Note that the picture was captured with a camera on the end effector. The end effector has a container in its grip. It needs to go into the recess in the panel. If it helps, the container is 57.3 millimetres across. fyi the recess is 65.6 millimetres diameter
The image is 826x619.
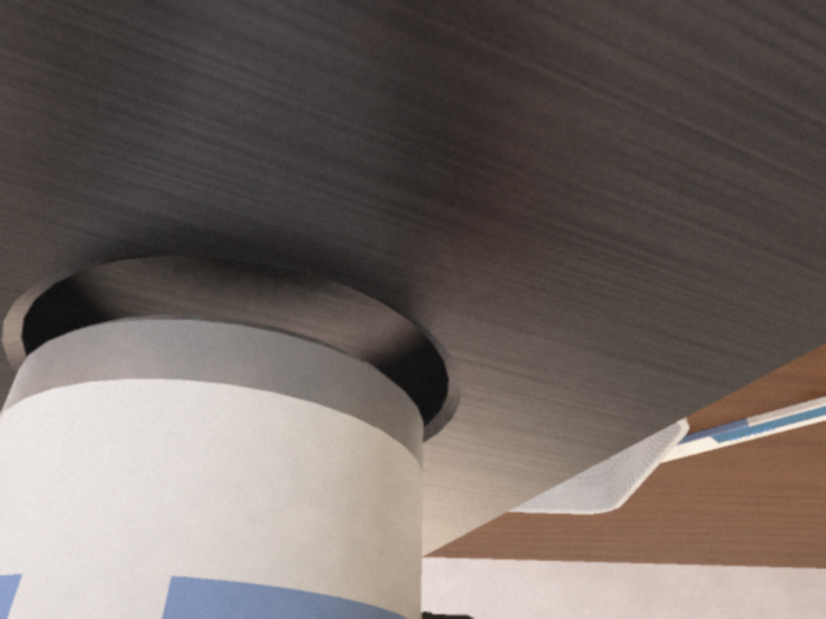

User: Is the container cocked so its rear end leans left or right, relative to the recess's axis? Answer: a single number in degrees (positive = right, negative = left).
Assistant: 0

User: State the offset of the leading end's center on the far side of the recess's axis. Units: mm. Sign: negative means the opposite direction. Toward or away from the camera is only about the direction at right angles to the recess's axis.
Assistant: -3.8
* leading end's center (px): [233, 414]
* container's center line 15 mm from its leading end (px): [213, 514]
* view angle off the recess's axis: 64°
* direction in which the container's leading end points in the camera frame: [0.02, -0.82, 0.57]
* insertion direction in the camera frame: [0.02, -0.82, 0.57]
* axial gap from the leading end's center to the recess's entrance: 5.8 mm
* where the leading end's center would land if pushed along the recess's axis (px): [239, 380]
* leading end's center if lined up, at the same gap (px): [238, 425]
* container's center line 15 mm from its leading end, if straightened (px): [214, 514]
